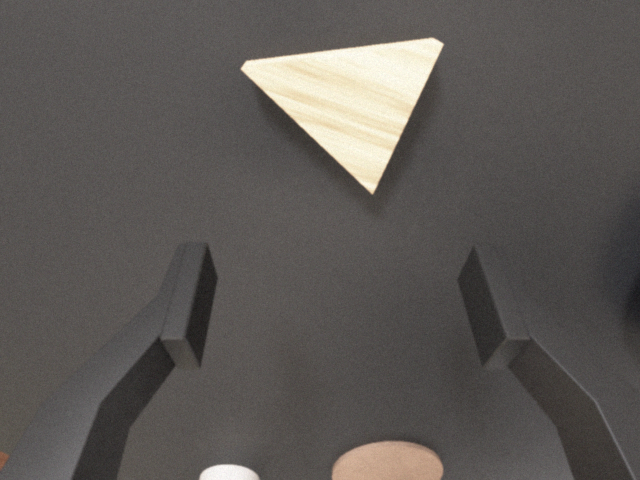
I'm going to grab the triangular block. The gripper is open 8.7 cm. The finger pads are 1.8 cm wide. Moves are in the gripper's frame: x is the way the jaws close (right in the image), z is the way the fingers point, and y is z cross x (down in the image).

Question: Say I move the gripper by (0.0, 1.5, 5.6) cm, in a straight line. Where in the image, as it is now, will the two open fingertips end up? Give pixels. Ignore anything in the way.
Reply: (239, 184) and (425, 186)

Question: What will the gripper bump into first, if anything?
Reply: Nothing
